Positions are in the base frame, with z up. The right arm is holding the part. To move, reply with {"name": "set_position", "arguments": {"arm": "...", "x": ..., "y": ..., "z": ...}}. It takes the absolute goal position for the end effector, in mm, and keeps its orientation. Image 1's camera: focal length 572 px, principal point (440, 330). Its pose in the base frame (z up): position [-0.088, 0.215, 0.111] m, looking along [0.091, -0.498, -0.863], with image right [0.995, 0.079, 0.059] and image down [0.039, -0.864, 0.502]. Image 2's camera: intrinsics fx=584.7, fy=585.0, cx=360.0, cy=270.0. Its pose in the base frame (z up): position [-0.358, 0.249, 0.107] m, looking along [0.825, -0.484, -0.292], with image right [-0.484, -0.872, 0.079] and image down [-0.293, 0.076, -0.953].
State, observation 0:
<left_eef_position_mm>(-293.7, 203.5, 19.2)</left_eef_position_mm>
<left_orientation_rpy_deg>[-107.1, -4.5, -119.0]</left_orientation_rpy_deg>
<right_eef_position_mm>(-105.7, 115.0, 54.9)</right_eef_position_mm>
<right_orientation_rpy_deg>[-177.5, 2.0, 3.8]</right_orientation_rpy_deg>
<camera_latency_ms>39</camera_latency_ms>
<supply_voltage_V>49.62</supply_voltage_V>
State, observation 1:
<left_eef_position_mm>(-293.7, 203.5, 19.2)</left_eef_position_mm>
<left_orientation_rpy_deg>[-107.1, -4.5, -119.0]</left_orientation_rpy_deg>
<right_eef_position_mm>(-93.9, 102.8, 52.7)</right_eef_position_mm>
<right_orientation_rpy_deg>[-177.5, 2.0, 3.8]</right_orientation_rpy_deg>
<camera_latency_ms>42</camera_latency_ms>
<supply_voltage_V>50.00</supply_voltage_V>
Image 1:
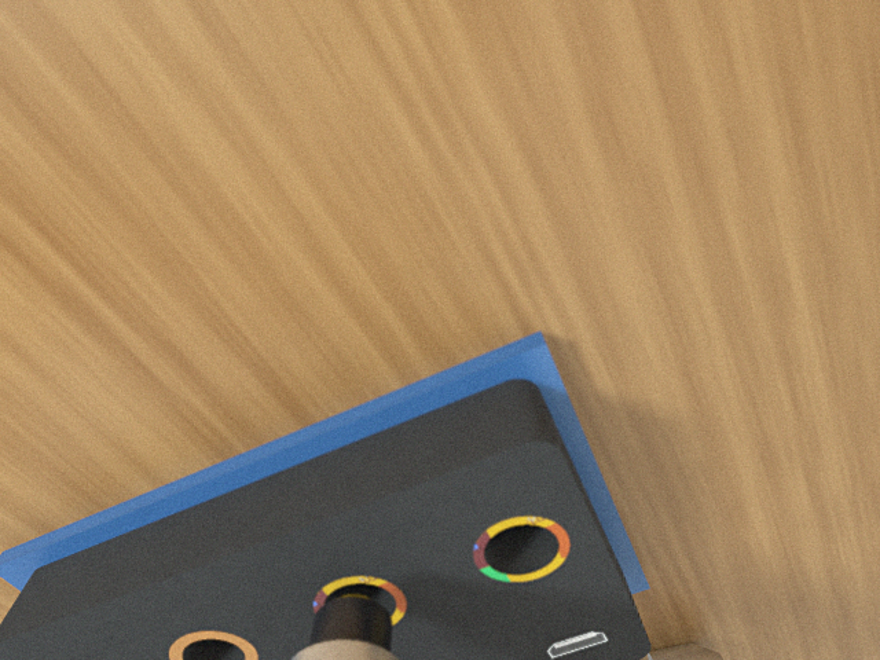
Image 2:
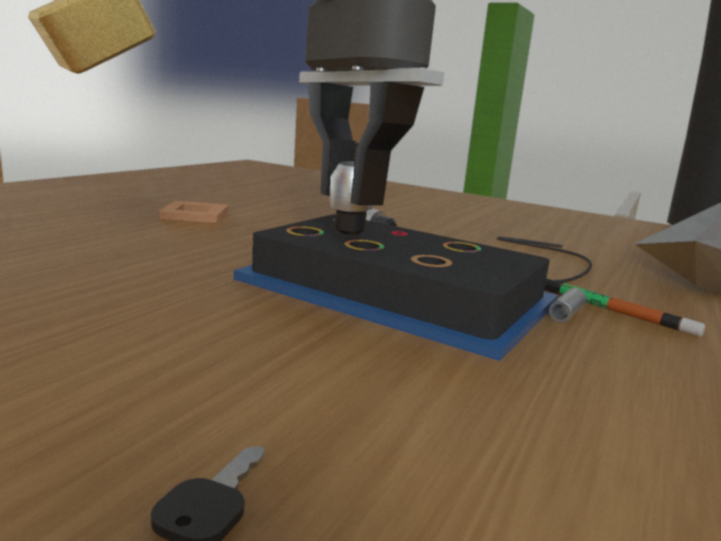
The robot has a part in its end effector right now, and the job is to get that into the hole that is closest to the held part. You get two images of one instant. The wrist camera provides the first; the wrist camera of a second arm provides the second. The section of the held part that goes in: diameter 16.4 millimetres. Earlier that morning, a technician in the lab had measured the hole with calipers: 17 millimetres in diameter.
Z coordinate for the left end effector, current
19.2
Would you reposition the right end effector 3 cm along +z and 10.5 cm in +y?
{"name": "set_position", "arguments": {"arm": "right", "x": -93.9, "y": 207.8, "z": 82.7}}
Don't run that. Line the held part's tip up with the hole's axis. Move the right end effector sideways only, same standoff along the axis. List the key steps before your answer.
Now at (-93.9, 102.8, 52.7)
Move by (0.8, -10.0, 0.0)
x: -93.9 + 0.8 = -93.1
y: 102.8 - 10.0 = 92.8
z: 52.7 + 0.0 = 52.7
Final answer: {"name": "set_position", "arguments": {"arm": "right", "x": -93.1, "y": 92.8, "z": 52.7}}
